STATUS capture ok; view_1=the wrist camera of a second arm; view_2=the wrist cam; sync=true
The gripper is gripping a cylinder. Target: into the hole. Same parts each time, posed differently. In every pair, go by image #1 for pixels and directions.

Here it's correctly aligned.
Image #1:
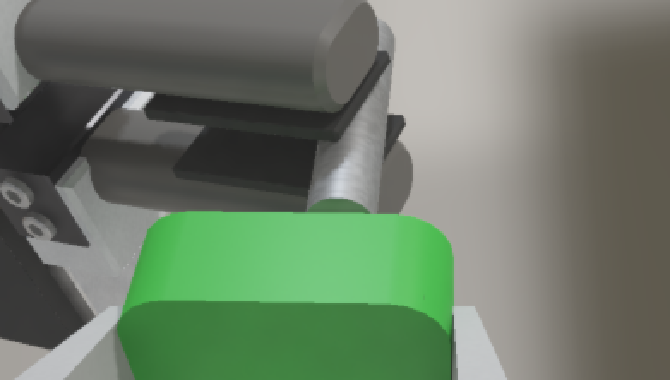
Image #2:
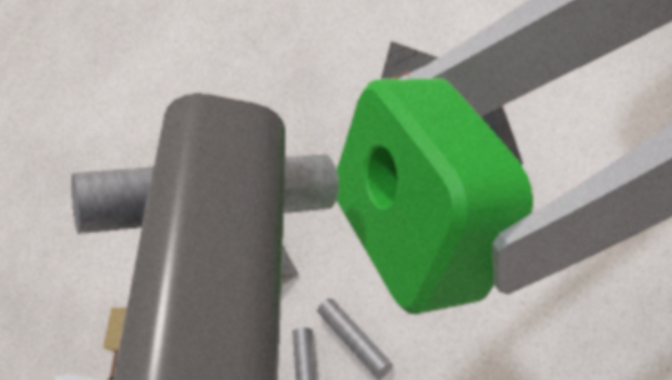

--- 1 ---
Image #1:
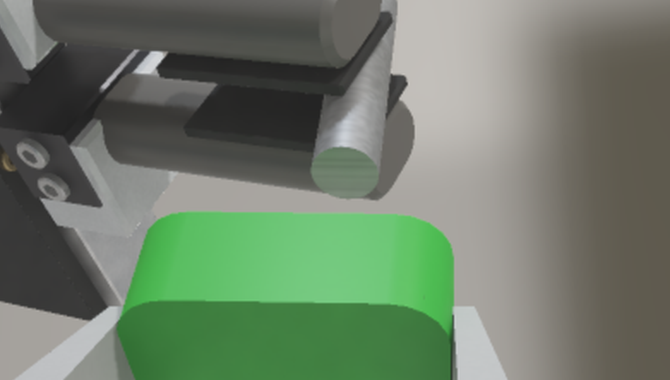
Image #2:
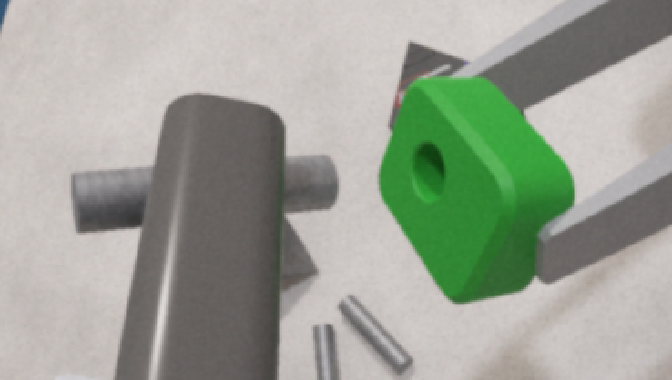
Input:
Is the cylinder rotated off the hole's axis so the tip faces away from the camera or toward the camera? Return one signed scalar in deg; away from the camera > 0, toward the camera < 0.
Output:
0

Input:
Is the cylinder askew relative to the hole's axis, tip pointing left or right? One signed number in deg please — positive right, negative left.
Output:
0

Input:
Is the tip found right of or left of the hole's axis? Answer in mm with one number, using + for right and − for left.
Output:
-0.3
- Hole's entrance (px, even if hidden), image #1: (331, 283)
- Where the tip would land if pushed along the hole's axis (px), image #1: (329, 283)
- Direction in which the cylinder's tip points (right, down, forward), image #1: [-0.04, 0.78, -0.62]

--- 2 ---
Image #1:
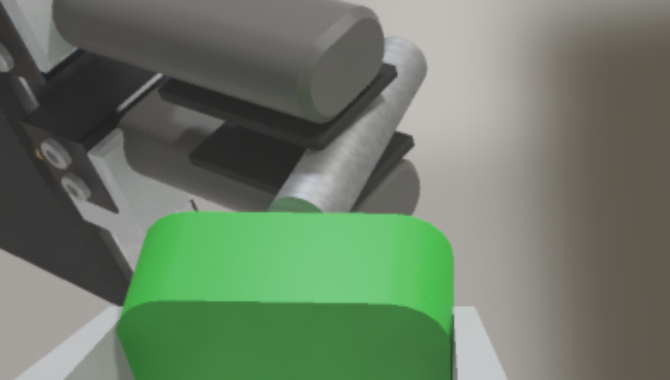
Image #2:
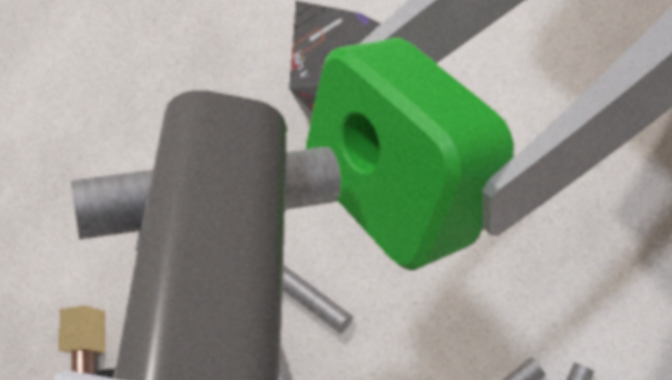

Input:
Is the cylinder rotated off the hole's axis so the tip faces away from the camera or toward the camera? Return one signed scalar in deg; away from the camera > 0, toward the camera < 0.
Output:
-1

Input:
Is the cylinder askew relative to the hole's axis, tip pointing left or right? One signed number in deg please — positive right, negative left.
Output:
-15

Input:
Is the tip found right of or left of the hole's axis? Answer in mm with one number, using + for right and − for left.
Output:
-5.3
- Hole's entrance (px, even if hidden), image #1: (331, 283)
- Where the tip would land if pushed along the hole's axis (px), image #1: (290, 283)
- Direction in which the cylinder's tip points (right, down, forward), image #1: [-0.29, 0.71, -0.64]

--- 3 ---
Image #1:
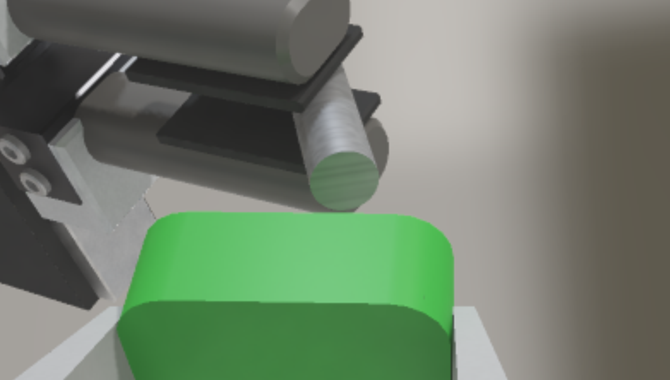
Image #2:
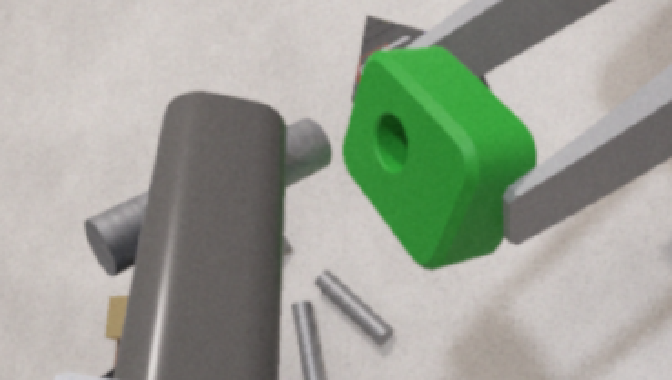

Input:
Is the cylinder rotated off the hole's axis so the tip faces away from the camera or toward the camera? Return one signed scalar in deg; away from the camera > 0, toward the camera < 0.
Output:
-9

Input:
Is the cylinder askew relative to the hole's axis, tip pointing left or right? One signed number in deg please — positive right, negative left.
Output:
14
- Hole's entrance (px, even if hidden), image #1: (331, 283)
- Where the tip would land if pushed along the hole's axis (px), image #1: (332, 270)
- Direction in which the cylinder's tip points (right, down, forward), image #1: [0.22, 0.69, -0.69]
